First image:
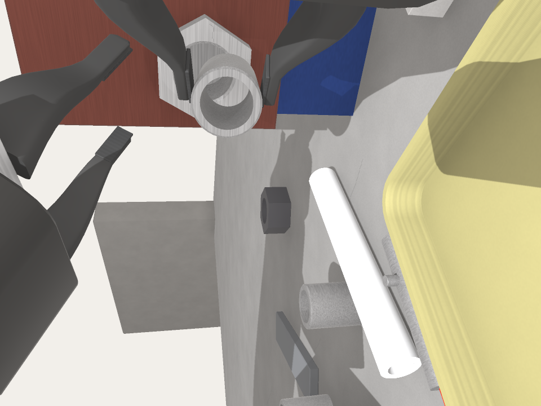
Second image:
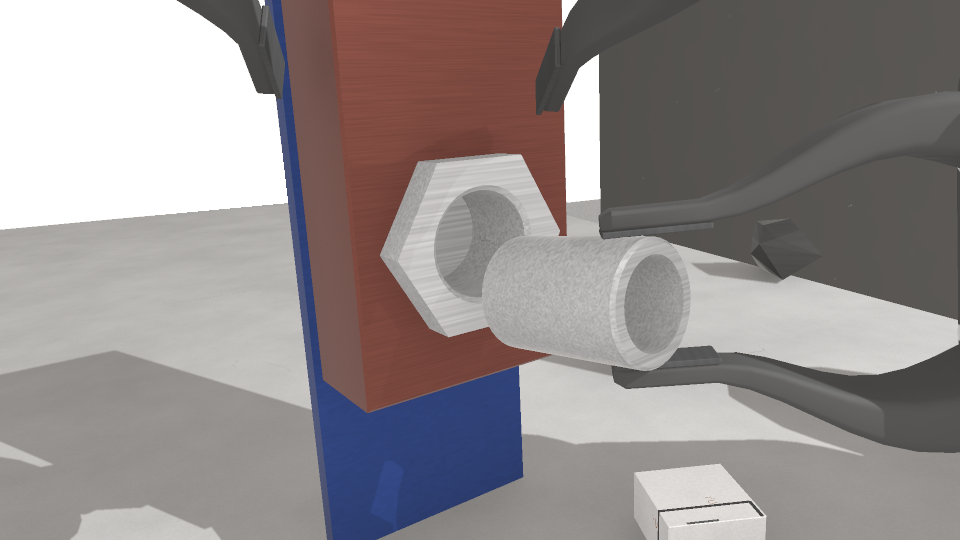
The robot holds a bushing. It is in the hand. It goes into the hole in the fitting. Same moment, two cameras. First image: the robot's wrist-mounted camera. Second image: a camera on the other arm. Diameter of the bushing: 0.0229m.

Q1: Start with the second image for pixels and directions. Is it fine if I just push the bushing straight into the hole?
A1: Not yet. Swing the bushing's rear end 8° toward the bottom of the picture and 4° nearer to the camera, pivoting on its leading end. Move the bushing 7.5 mm toward the top of the picture and 3.2 mm nearer to the camera. Then push it straight in.

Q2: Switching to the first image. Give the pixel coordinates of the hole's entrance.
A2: (204, 74)

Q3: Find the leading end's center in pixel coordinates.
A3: (227, 84)

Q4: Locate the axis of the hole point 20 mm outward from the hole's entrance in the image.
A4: (207, 90)

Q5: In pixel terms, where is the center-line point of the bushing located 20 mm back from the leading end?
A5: (227, 95)

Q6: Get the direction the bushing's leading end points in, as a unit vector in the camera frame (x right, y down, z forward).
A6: [-0.08, -0.45, 0.89]

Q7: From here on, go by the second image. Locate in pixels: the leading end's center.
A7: (524, 291)

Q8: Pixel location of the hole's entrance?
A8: (485, 244)

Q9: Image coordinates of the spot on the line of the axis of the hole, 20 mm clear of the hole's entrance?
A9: (544, 258)

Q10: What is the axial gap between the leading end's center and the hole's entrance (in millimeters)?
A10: 12.9 mm

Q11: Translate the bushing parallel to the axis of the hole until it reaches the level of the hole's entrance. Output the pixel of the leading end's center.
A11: (487, 280)

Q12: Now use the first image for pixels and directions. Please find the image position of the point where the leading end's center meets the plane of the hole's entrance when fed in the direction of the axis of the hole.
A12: (224, 74)

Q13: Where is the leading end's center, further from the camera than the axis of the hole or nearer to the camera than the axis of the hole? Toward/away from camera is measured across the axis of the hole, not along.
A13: Further

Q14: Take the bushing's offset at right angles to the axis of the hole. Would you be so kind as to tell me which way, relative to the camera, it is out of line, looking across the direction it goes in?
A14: Away from the camera

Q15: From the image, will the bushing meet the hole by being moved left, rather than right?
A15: Yes
